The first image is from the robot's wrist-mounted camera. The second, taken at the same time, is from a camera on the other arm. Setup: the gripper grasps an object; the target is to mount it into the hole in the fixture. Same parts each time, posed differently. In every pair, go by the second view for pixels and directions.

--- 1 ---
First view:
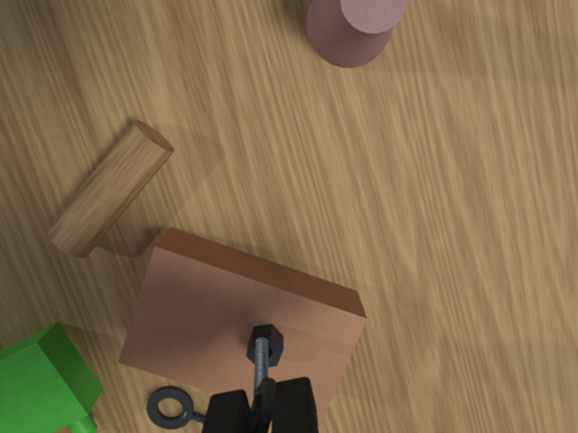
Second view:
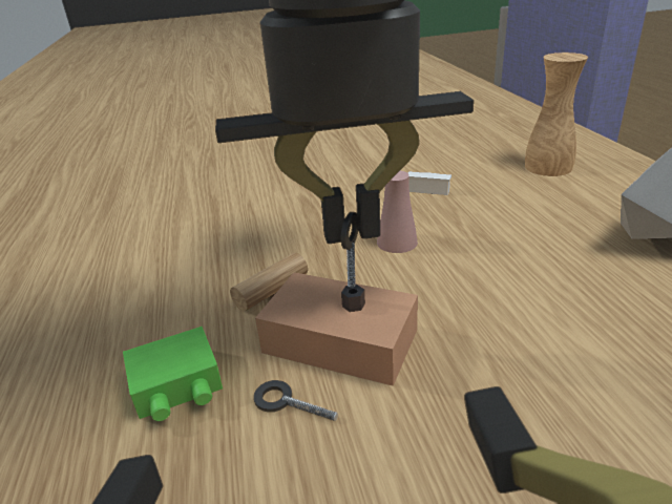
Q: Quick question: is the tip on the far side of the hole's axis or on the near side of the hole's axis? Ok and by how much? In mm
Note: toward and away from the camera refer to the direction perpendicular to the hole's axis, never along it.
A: 4.0 mm to the far side
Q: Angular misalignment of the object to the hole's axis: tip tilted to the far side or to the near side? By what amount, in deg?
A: 4.1° to the far side
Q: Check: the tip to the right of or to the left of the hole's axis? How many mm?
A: 0.5 mm left
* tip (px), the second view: (351, 285)
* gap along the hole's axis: 0.6 mm

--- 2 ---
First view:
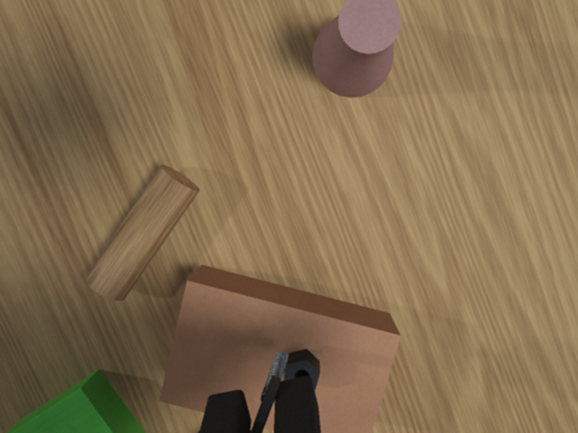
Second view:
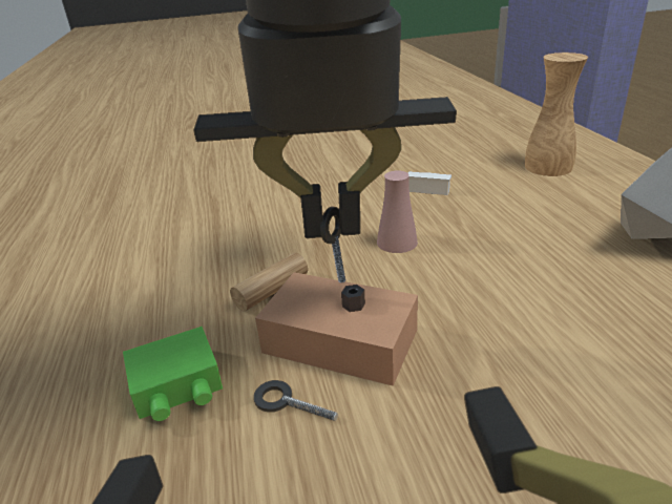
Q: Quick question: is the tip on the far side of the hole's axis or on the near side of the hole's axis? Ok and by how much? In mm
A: 8.0 mm to the far side
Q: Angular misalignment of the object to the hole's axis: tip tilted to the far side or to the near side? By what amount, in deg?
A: 0.4° to the far side
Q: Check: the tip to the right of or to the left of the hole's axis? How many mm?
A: 5.0 mm left
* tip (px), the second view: (342, 281)
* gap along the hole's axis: 0.8 mm

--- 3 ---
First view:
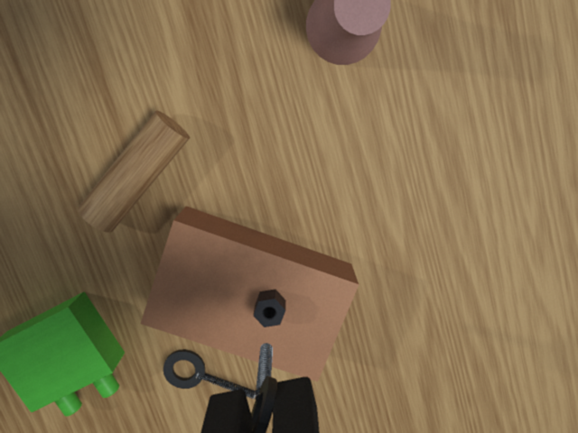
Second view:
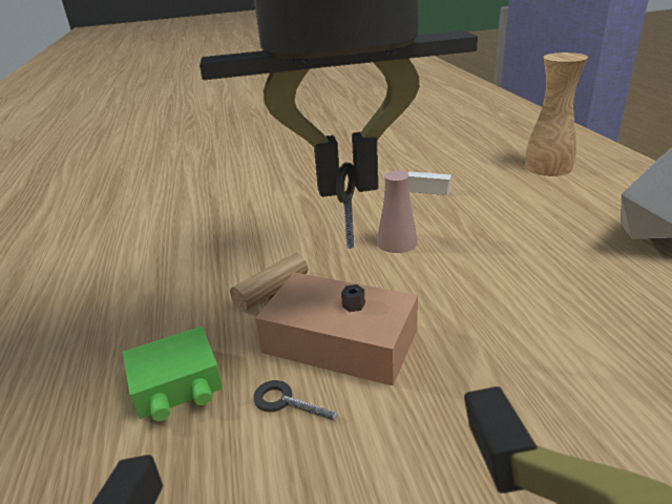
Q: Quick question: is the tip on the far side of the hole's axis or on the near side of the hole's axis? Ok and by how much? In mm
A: 0.0 mm
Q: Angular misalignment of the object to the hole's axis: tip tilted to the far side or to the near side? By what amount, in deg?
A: 0.0°
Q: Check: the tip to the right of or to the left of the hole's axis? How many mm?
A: 0.0 mm
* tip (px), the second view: (350, 246)
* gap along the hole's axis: 25.5 mm

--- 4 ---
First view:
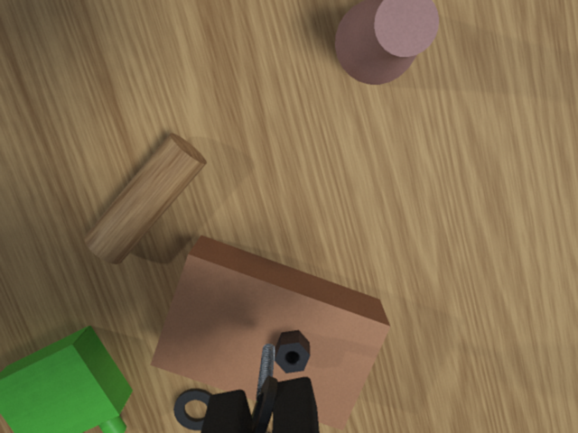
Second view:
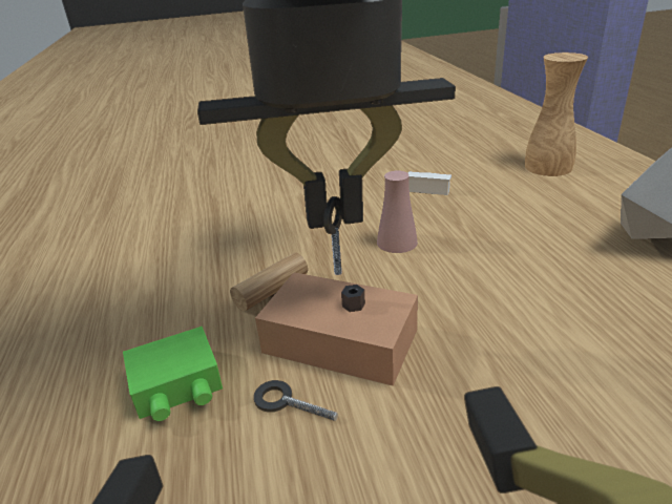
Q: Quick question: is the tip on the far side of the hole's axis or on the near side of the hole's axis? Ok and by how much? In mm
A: 7.0 mm to the far side
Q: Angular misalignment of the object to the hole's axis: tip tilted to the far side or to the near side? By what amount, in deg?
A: 0.0°
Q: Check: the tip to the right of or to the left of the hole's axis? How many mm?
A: 6.8 mm left
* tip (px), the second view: (338, 273)
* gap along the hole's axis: 6.3 mm

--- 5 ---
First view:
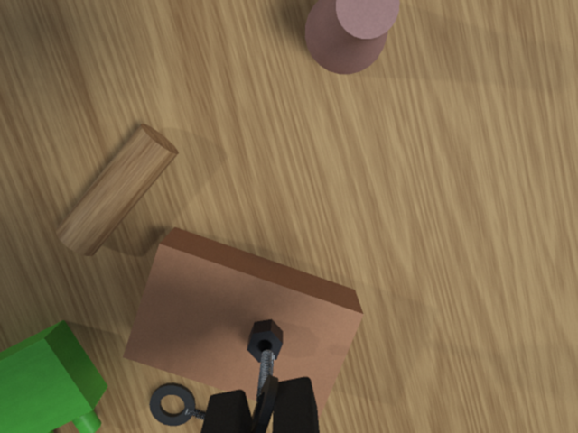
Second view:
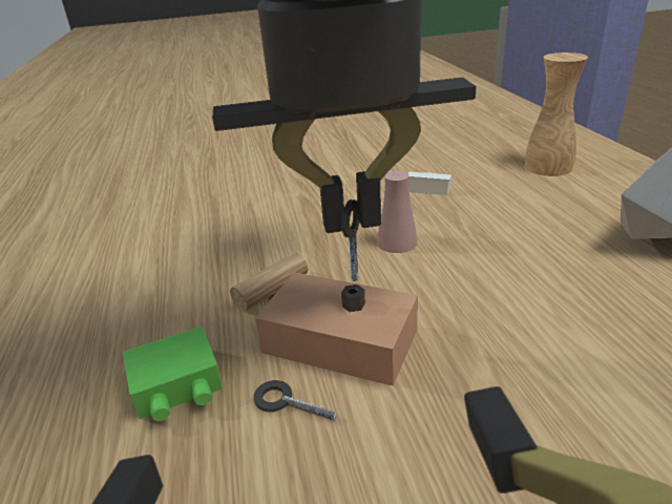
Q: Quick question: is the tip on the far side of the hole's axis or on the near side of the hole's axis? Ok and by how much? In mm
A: 0.2 mm to the far side
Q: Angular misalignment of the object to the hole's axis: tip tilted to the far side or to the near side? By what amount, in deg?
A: 3.4° to the near side
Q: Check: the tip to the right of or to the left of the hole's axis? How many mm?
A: 1.2 mm right
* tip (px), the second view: (354, 279)
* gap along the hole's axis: 6.5 mm
